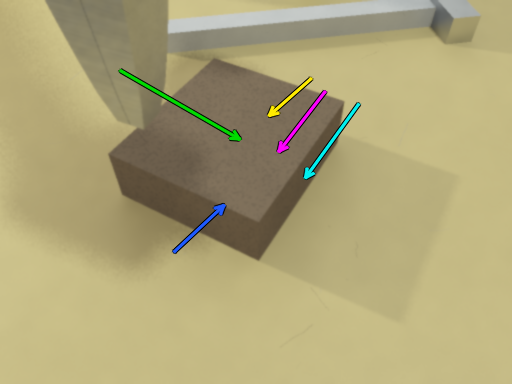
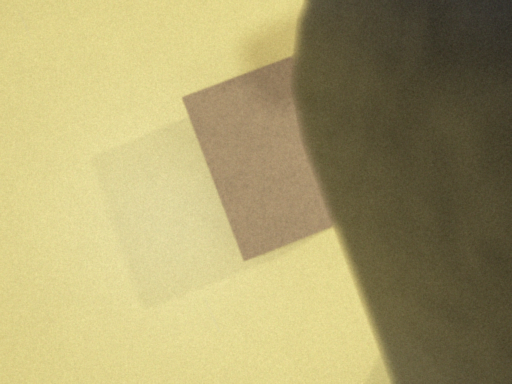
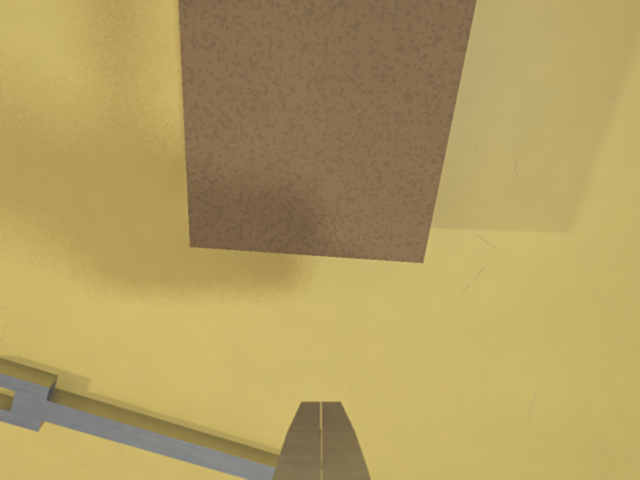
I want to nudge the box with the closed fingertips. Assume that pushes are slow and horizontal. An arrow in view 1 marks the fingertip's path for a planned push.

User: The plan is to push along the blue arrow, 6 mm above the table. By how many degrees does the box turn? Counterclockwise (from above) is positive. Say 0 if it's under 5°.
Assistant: 8
